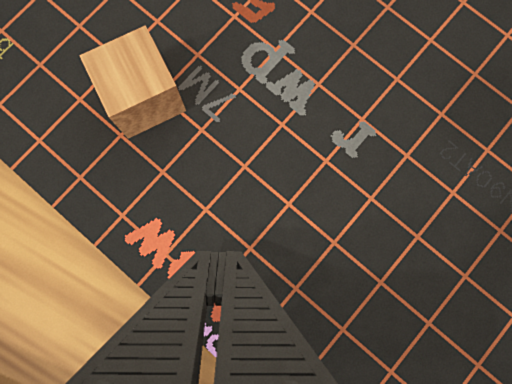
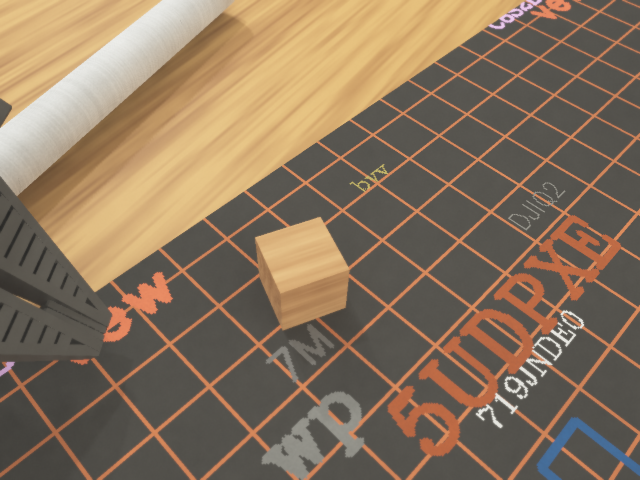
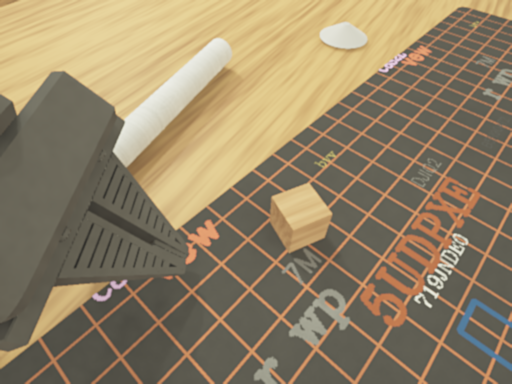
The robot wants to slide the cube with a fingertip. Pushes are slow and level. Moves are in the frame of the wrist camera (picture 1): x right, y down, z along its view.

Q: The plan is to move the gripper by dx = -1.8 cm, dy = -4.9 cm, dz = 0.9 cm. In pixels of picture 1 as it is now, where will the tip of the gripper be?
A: (164, 94)

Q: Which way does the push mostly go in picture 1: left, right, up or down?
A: up

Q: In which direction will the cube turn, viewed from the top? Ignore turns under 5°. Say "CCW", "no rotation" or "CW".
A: CCW

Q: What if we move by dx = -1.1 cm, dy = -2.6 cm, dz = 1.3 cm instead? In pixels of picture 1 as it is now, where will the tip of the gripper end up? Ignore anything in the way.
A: (188, 171)

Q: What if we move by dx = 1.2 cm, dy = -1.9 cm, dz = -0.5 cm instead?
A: (259, 190)

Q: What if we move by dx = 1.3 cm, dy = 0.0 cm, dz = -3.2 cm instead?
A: (267, 276)

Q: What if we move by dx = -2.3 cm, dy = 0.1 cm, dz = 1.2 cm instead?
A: (148, 253)
